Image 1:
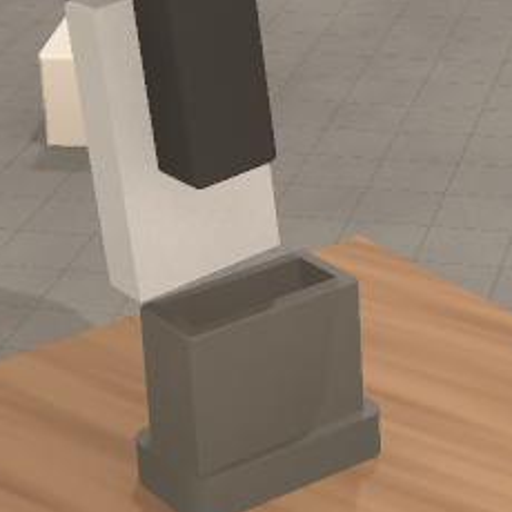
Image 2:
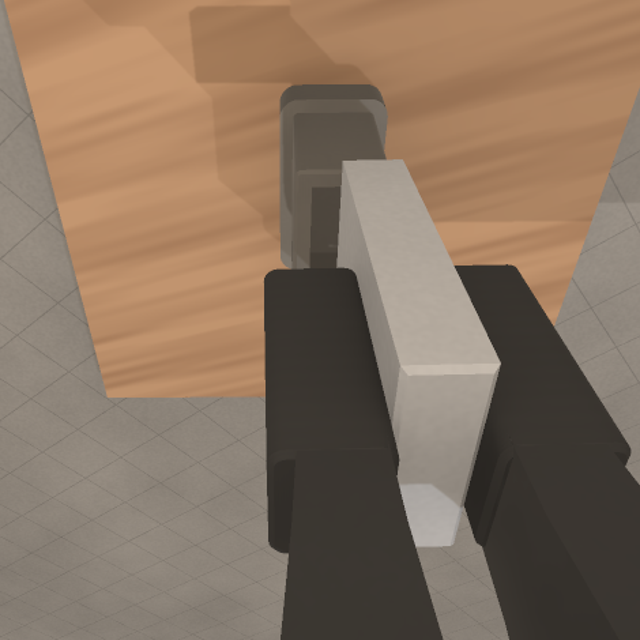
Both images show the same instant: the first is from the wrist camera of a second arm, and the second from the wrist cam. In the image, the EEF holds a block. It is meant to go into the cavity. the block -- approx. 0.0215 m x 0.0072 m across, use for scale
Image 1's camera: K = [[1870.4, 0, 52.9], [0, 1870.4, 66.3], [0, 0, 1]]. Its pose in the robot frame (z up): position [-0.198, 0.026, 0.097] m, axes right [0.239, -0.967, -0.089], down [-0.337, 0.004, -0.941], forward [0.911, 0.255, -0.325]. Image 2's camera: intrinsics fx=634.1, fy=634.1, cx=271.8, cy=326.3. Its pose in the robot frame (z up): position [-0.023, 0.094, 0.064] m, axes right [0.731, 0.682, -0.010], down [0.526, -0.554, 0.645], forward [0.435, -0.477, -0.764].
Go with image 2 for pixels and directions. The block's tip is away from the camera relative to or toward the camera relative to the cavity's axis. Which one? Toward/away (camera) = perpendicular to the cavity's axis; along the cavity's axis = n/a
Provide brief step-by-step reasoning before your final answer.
Image 2: tip at (365, 237), cavity at (337, 258)
Image 1: tip at (196, 268), cavity at (249, 291)
Let g be the gap along the axis, d the offset away from image 2's camera, and s the offset to the right in image 2
s ≈ 4.1 mm
In image 2 it looks -2.1 mm out along the axis: 0.56 g + 0.82 d - 0.03 s = -2.1
In image 1 it looks 3.3 mm out along the axis: 0.9 g + 0.31 d + 0.31 s = 3.3
Solving: g = 4.0 mm, d = -5.2 mm
Answer: Toward
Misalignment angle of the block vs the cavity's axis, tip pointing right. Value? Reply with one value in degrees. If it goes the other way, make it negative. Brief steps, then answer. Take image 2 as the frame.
Tip at (365, 237)
30 mm back along its center line: (410, 395)
If it were straight, that would be at (398, 410)
The difference has a component of 13.4 px right
At about 10.96 px/mm, that's 13.4 / 10.96 = 1.2 mm
Its back end leans asin(1.2 / 30) = 2° that way, so its tip points left
Answer: -2
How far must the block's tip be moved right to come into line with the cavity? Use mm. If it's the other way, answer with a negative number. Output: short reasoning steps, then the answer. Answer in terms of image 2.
Tip at (365, 237), cavity at (337, 258)
Gap along the axis ≈ 4.1 mm
Pushed straight in, it lands at (362, 221)
Its miss has a component of 29.8 px right
Scale that way ≈ 7.33 px/mm
Offset = 29.8 / 7.33 = 4.1 mm
Answer: -4.1
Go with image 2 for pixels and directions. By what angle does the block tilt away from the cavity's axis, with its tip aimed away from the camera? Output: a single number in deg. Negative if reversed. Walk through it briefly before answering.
Tip at (365, 237)
30 mm back along its center line: (410, 395)
If it were straight, that would be at (398, 410)
The difference has a component of 12.6 px toward the camera
At about 7.3 px/mm, that's 12.6 / 7.3 = 1.7 mm
Its back end leans asin(1.7 / 30) = 3° that way, so its tip points away from the camera
Answer: +3
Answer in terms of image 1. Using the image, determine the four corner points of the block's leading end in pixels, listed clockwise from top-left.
(116, 288), (247, 234), (274, 248), (142, 303)
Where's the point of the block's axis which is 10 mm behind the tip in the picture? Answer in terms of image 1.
(185, 197)
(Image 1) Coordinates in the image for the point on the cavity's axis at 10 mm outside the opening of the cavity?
(245, 220)
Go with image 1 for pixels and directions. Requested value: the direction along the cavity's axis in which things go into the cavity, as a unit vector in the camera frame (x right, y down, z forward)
[0.09, 0.94, 0.33]
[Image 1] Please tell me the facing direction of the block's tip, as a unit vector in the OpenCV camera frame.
[0.16, 0.93, 0.33]
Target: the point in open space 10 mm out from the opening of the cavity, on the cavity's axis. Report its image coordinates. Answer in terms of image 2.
(343, 302)
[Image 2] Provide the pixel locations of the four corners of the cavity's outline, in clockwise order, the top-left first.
(311, 187), (373, 186), (359, 319), (307, 319)
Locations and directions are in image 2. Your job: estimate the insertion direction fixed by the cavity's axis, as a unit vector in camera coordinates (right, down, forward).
[0.01, -0.65, 0.76]
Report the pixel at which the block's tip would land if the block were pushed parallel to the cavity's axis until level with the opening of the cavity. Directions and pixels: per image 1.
(198, 296)
